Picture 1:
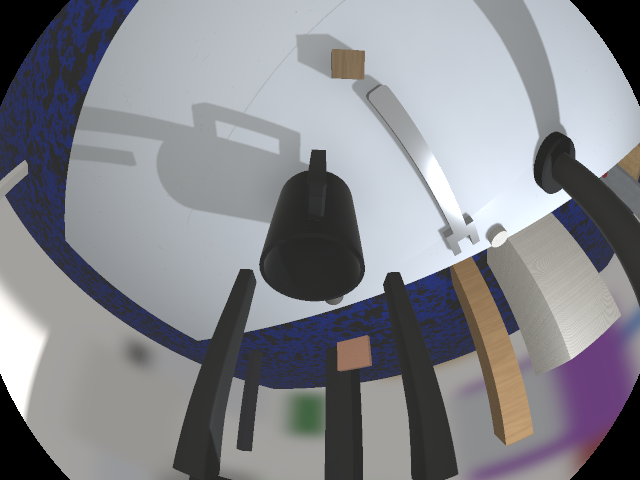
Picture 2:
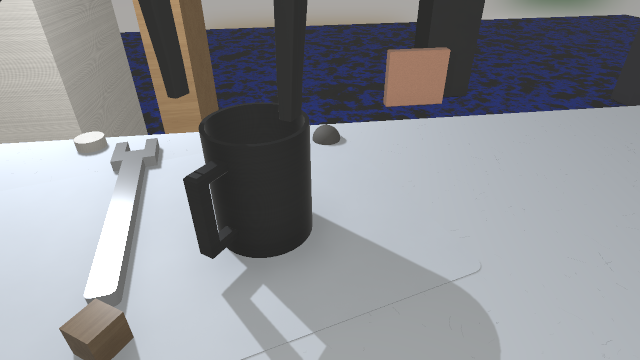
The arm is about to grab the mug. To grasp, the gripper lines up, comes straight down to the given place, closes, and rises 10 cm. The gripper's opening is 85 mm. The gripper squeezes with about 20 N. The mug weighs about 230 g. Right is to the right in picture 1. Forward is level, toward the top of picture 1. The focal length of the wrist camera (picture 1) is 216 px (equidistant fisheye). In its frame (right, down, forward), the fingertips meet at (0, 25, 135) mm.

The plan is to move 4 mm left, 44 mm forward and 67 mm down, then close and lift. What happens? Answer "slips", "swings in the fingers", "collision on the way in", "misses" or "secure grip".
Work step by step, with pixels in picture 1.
Open fingertips: (261, 169) and (372, 171)
Their height above the table: 46 mm
Way in: clear.
The fingers overlap it by 38 mm from their tips.
Width at the pads: 11 mm
Once gripped, the pads press on it head-on.
Weight: about 230 g
Center of mass: (314, 222), 55 mm horizontally from the middle of where it's gripped
The pads can hold that.
Answer: secure grip

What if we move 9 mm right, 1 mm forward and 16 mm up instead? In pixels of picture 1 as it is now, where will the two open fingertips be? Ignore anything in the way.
(262, 296) and (403, 298)

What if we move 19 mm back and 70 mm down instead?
(276, 229) and (366, 231)
